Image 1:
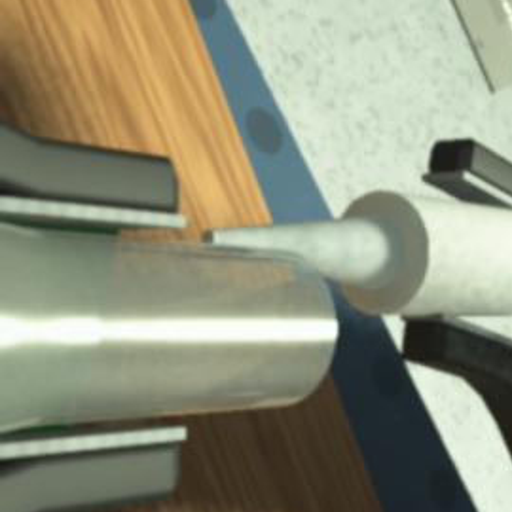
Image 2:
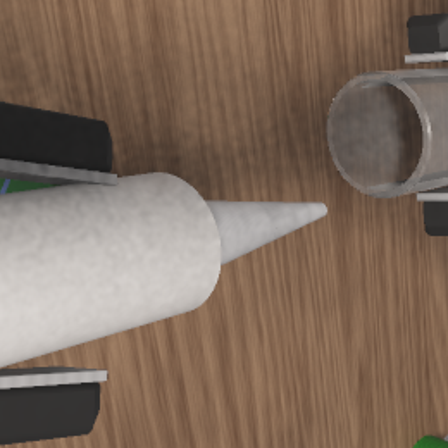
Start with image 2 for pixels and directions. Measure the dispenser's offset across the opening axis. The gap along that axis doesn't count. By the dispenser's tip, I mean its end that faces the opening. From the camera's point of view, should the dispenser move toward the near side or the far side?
Toward the near side.
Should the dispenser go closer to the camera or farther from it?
Closer
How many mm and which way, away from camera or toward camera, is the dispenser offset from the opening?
14 mm away from the camera.
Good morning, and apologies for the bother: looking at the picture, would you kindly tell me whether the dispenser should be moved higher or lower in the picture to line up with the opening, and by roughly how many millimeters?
Higher, by 10 mm
